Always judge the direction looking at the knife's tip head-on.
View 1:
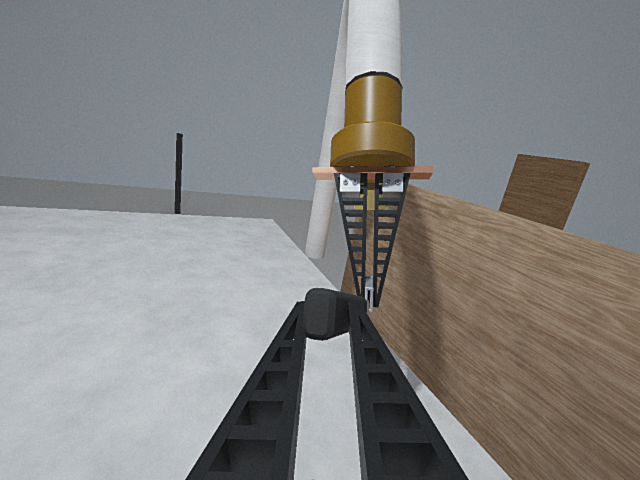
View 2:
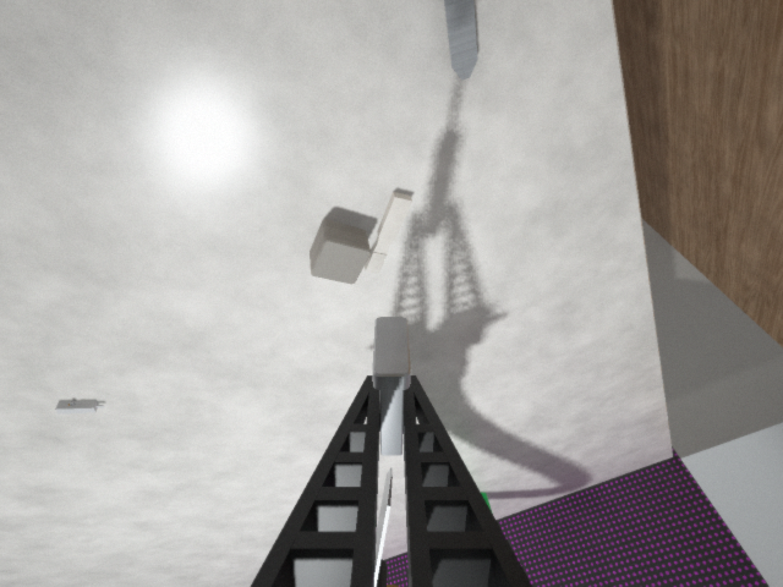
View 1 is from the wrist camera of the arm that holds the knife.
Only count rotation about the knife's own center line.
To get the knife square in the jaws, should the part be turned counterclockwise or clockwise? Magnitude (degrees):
4 degrees clockwise
